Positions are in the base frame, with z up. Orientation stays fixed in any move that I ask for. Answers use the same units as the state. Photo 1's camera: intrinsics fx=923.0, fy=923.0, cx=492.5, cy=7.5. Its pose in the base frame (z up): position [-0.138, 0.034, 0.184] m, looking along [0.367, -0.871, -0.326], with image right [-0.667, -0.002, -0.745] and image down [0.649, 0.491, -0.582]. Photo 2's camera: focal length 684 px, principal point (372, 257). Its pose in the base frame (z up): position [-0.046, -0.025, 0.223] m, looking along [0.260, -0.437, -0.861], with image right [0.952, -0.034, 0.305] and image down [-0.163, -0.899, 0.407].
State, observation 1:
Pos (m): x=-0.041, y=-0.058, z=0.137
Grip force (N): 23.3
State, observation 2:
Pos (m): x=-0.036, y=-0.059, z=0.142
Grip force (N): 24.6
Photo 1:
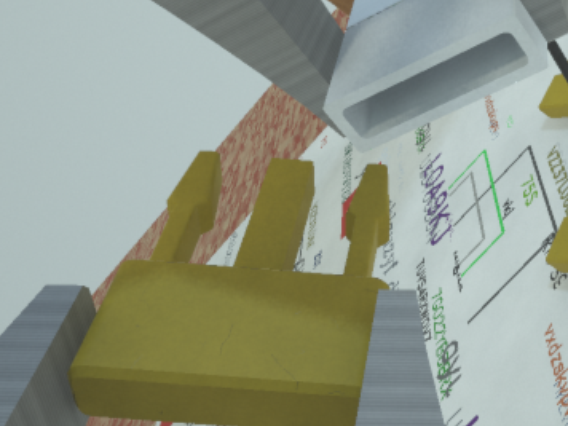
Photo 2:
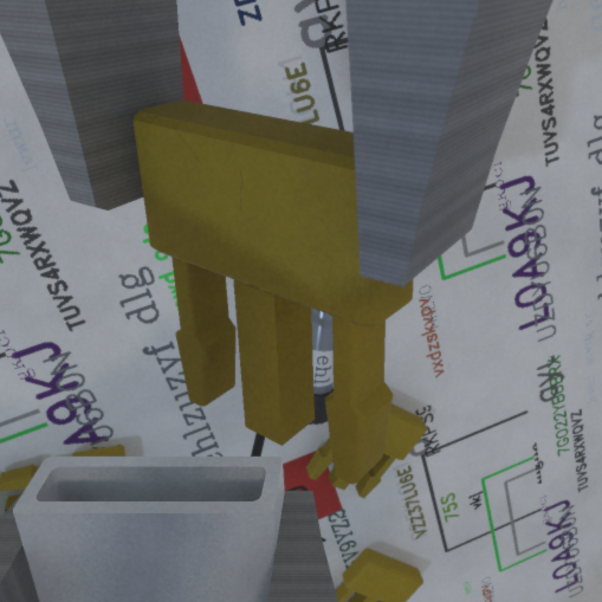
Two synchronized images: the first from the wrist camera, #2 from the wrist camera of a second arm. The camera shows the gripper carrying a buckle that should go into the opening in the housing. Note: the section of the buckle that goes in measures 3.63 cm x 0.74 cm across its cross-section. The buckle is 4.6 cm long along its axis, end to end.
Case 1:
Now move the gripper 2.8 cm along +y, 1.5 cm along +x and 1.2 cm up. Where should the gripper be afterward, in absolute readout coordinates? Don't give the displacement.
x=-0.021, y=-0.031, z=0.154
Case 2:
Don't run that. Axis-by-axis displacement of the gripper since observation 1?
x=0.005, y=-0.001, z=0.005
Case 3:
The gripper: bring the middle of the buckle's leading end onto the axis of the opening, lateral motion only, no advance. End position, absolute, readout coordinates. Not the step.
x=-0.056, y=-0.058, z=0.129
